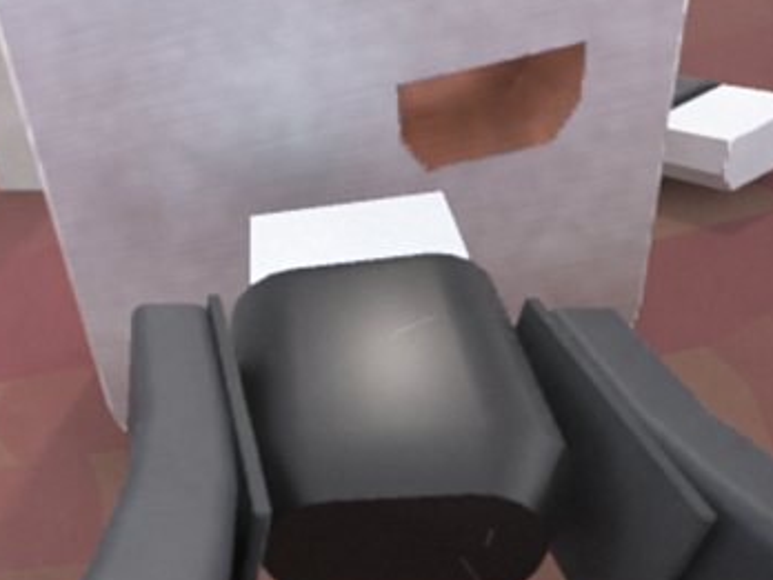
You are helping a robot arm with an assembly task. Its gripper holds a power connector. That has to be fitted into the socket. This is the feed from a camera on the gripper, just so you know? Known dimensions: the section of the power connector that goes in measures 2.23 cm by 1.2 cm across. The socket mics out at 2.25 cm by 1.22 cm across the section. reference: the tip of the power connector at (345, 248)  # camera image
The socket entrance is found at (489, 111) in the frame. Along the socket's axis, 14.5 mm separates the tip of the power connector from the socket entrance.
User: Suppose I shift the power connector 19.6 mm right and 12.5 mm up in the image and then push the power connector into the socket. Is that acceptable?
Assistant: Not yet. Tilt the power connector's tail end 7 degrees right, pivoting on its leading end. Twist it 2 degrees counterclockwise, as seen from its tail end. Then make that move, and guide it straight in.
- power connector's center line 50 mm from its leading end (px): (396, 535)
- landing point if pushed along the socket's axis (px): (322, 201)
